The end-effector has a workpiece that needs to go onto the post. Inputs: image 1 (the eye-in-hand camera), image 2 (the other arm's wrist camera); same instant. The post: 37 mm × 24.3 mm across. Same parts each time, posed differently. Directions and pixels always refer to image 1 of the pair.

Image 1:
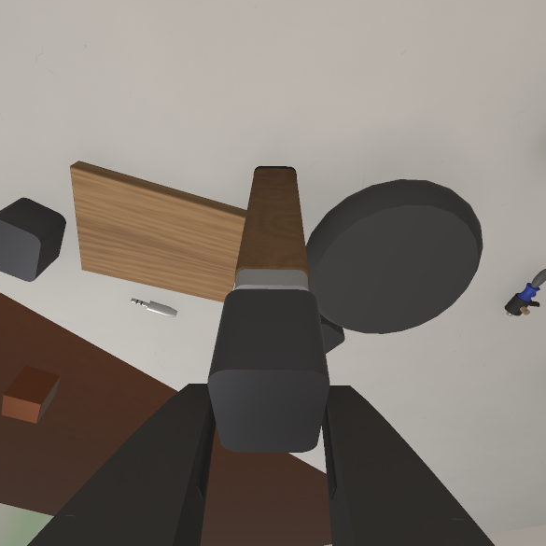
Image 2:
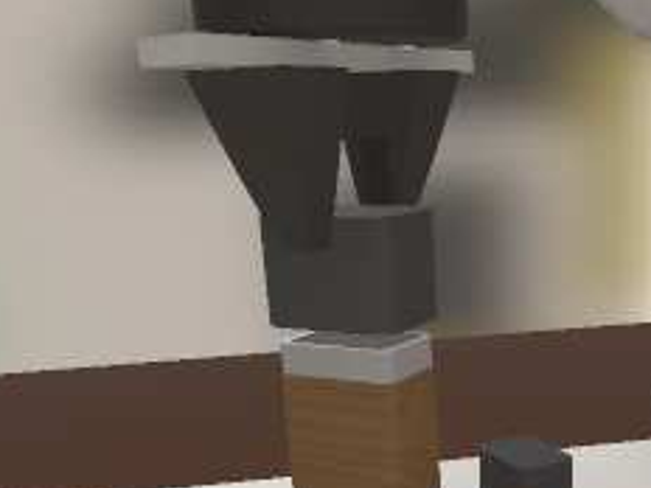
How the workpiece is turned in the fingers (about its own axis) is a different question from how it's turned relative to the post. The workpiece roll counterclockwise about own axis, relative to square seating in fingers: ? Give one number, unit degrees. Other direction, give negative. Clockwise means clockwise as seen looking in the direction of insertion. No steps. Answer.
0
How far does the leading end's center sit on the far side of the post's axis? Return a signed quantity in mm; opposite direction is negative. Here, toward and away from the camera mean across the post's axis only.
0.0
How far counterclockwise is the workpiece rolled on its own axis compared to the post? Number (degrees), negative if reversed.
0
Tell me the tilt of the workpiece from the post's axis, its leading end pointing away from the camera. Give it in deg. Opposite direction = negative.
0
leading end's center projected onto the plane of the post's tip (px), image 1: [271, 326]

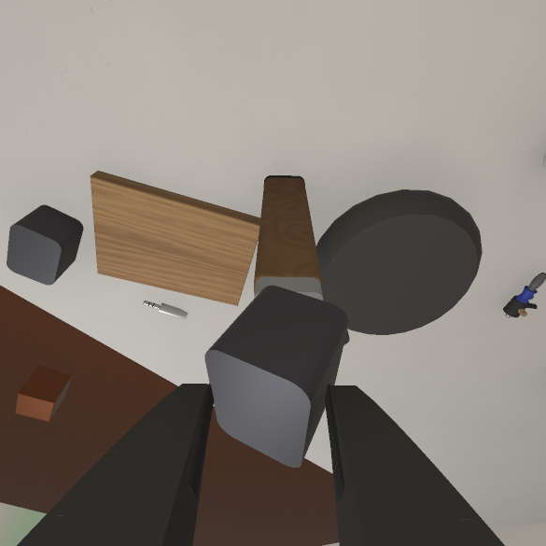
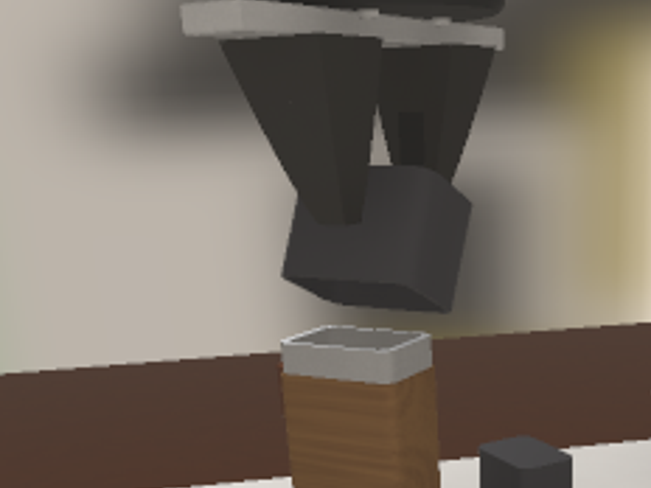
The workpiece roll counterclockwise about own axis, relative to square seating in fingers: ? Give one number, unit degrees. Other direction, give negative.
0
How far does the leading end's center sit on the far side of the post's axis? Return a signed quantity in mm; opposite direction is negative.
-6.8
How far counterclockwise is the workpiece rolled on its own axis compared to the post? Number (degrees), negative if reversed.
0
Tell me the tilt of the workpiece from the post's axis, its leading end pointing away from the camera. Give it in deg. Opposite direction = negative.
3
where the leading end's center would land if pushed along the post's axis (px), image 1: [297, 316]

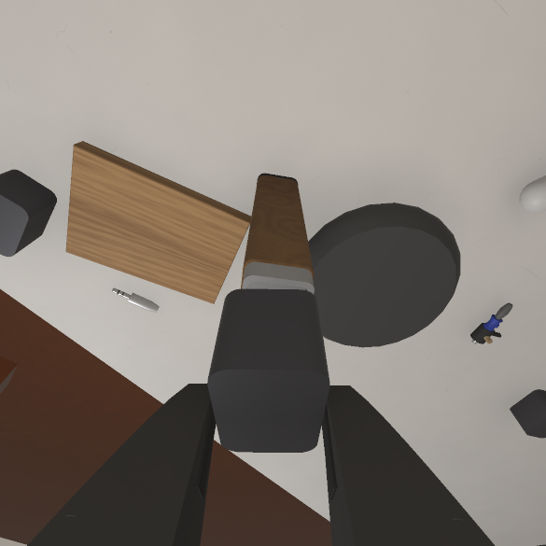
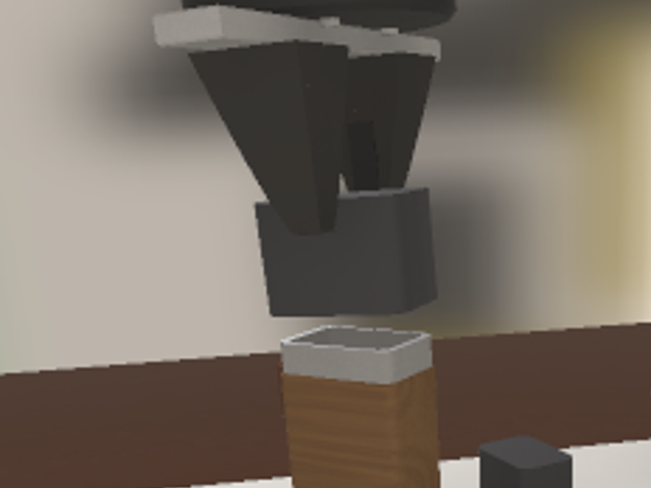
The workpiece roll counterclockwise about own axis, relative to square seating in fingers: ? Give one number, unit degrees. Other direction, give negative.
0
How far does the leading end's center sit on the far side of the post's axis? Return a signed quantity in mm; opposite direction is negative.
-0.4
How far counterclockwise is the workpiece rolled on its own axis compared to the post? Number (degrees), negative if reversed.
8
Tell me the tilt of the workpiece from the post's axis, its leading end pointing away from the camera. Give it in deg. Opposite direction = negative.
-3
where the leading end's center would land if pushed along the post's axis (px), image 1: [271, 319]
